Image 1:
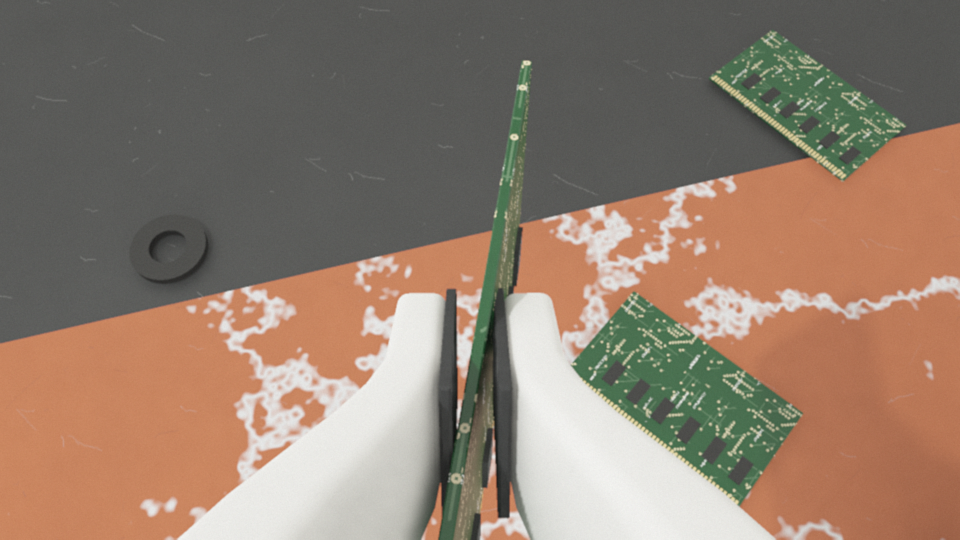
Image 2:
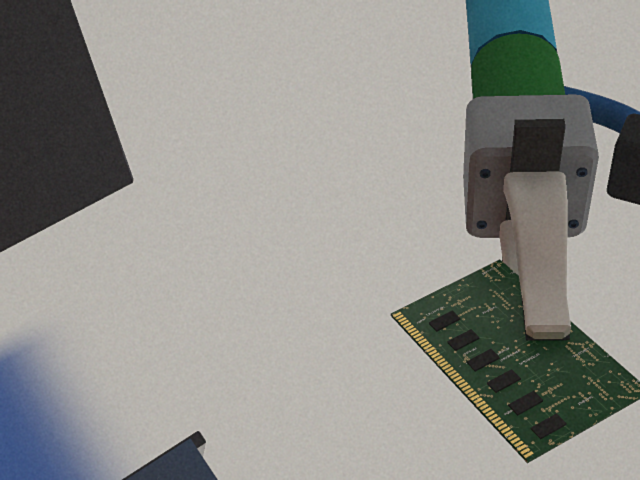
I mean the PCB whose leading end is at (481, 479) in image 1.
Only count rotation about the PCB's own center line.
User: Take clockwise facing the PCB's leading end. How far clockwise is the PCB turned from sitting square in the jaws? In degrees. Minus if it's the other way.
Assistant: -9
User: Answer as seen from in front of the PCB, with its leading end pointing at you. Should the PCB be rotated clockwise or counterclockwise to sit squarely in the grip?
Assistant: Clockwise
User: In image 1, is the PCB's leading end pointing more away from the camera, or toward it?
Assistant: Away
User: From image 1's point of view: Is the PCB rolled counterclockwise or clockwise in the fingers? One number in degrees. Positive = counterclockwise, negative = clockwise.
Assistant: -9
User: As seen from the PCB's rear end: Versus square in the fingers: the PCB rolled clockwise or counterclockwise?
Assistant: Clockwise
